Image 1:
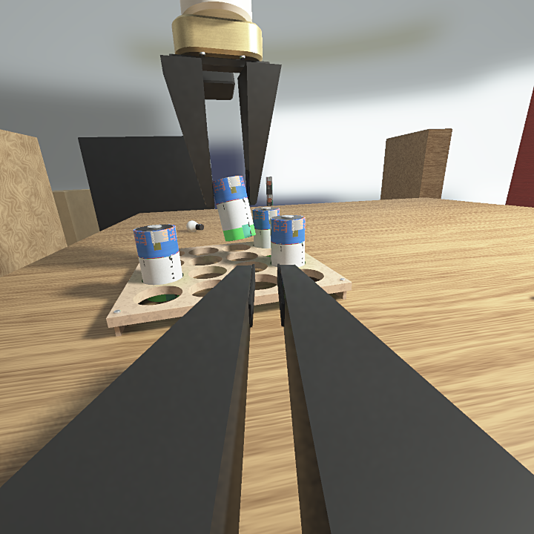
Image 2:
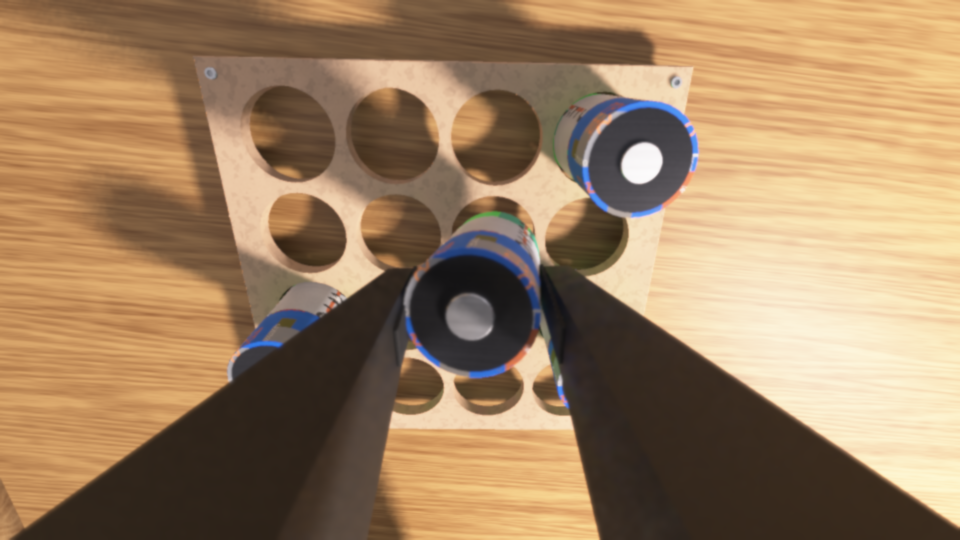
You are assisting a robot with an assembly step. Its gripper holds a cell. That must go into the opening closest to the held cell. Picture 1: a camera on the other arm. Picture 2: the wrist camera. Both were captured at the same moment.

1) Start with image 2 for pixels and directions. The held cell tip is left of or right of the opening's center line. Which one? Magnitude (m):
0.000 m

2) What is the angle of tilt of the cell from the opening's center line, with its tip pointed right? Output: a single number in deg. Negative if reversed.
7

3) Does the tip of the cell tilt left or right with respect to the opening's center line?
Right

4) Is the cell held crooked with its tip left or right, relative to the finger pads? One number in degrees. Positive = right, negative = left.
8

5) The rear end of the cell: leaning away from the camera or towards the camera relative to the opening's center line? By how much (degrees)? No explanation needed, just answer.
9° towards

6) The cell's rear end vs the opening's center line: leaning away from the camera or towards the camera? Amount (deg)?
9° towards
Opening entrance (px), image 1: [242, 256]
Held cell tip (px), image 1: [240, 238]
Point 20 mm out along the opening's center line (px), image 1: [240, 238]
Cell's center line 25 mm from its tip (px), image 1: [235, 214]
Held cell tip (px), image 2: [494, 255]
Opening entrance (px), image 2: [493, 237]
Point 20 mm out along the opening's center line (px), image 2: [495, 255]
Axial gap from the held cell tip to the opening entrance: 0.020 m
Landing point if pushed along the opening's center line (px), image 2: [492, 237]
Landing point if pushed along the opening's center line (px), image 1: [241, 256]
